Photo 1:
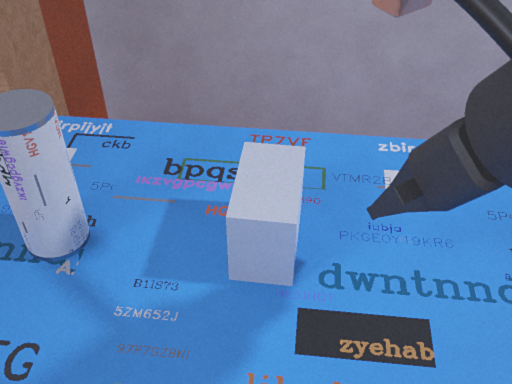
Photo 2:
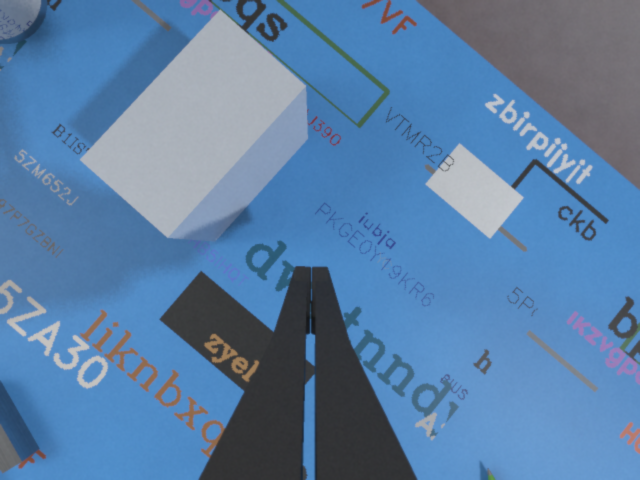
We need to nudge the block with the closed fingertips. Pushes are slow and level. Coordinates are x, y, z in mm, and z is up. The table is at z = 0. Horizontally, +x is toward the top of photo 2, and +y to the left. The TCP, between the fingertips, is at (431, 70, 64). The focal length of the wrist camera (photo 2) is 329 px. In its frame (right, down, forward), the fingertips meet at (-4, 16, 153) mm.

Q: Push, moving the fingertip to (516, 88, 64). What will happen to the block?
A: It slides, and turns counterclockwise by about 20° (seen from above).

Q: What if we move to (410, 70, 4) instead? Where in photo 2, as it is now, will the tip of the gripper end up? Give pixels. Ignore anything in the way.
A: (311, 299)

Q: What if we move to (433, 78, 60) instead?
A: (294, 268)

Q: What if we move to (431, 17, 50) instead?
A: (416, 272)

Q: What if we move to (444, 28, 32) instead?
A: (385, 245)

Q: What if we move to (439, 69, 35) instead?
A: (312, 255)

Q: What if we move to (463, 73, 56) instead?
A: (305, 206)

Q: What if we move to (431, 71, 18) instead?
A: (309, 268)
